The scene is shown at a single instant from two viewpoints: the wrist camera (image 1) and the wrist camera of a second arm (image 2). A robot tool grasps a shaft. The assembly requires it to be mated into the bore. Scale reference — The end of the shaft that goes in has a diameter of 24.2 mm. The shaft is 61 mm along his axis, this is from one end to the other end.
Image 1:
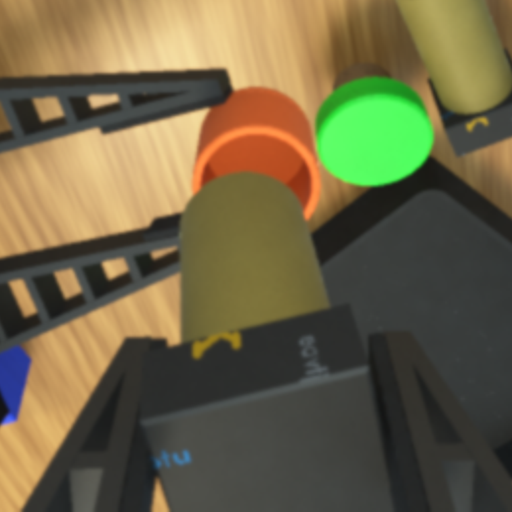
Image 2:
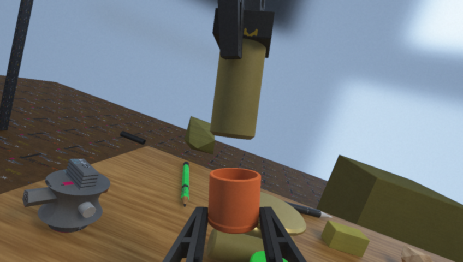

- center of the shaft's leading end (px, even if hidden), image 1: [242, 222]
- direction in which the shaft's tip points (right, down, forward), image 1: [-0.10, -0.32, 0.94]
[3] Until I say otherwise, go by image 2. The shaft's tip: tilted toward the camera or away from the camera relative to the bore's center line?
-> toward
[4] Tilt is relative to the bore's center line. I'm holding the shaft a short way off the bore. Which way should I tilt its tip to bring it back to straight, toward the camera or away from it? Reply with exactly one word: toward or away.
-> away
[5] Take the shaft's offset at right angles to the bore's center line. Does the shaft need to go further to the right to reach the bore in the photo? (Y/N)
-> Y
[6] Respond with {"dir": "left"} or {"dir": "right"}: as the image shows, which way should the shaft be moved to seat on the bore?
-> {"dir": "right"}
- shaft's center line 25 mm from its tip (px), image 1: [253, 302]
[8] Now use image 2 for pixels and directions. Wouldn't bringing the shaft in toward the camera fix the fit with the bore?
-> No
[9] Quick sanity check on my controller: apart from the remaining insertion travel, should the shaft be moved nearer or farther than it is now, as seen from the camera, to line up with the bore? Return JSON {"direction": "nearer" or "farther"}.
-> {"direction": "farther"}
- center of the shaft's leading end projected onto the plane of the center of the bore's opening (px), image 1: [243, 178]
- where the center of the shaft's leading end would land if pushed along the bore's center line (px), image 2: [230, 174]
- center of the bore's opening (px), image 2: [235, 173]
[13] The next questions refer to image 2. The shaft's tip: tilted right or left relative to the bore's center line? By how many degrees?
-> left, 5 degrees
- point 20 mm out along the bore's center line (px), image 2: [236, 137]
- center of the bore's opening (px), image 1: [256, 186]
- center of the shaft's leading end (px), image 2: [231, 137]
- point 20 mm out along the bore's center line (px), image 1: [256, 230]
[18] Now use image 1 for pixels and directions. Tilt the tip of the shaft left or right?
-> Right
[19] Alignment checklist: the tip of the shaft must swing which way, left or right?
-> right
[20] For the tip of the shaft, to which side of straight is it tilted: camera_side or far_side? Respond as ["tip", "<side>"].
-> ["tip", "camera_side"]
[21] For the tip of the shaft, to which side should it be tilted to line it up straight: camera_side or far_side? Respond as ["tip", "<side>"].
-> ["tip", "far_side"]
